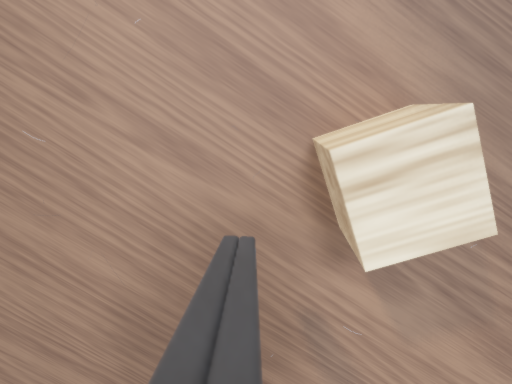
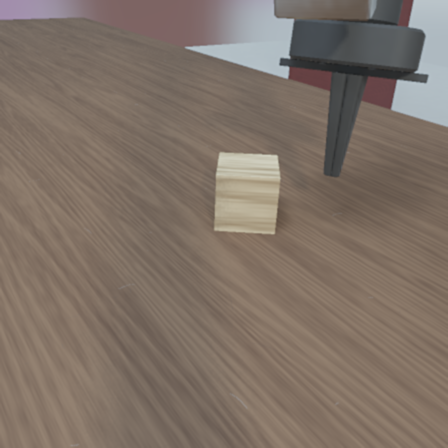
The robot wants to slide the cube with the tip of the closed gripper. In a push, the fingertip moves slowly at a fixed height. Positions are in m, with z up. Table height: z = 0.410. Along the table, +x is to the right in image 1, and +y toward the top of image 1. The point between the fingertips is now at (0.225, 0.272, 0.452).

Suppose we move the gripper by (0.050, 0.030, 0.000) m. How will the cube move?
It slides, and turns clockwise by about 25° (seen from above).

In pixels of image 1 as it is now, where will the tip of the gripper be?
(377, 165)

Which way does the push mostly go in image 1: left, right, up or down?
right

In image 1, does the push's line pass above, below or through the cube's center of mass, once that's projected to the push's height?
Above it

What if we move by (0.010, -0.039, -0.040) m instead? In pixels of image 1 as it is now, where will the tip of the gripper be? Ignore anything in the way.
(266, 279)

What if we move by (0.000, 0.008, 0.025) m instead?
(231, 247)

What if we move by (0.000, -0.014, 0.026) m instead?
(232, 314)

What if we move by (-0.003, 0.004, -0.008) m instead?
(233, 224)
